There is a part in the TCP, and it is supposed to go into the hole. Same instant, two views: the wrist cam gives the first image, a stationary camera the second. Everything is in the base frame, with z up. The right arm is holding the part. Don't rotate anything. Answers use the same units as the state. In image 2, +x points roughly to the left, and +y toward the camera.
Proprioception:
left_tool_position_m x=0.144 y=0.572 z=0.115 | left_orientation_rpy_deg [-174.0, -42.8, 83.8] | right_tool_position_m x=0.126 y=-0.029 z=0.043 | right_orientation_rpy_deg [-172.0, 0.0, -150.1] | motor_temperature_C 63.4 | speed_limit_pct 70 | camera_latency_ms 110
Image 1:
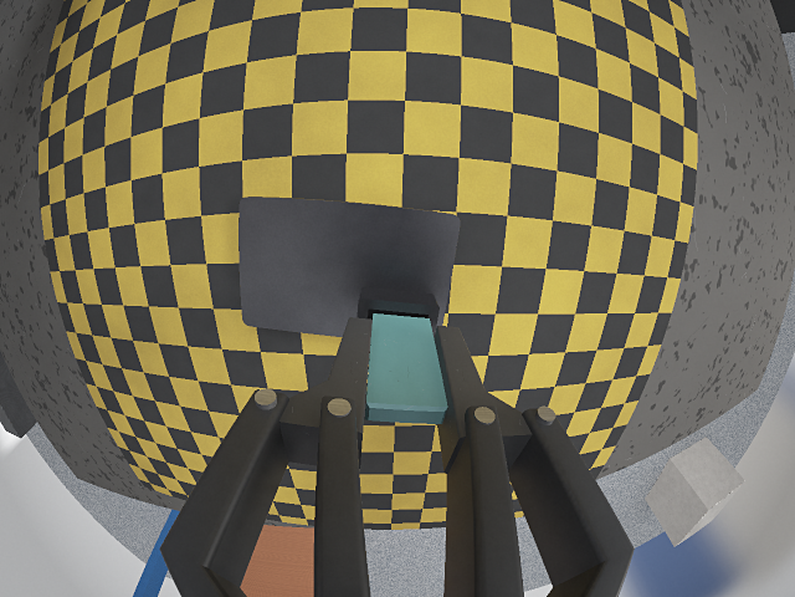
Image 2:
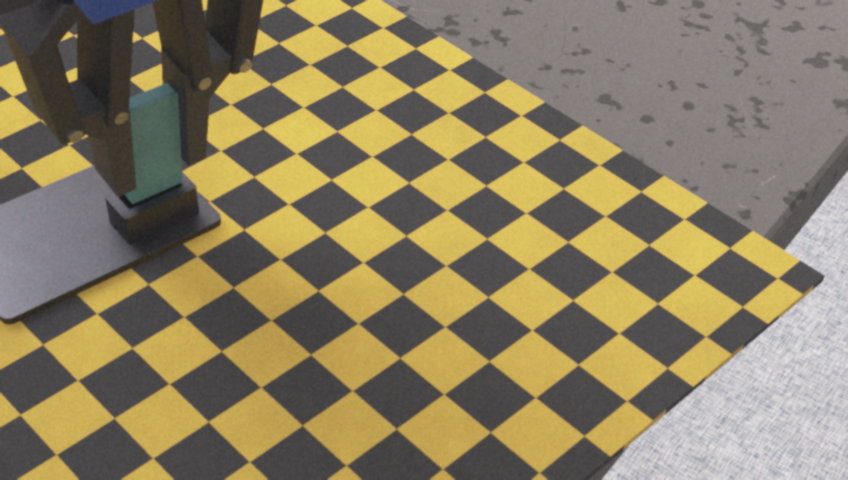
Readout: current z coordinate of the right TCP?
0.043
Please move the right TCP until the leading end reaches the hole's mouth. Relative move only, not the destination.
x=0.001 y=0.001 z=0.000
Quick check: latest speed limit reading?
70%
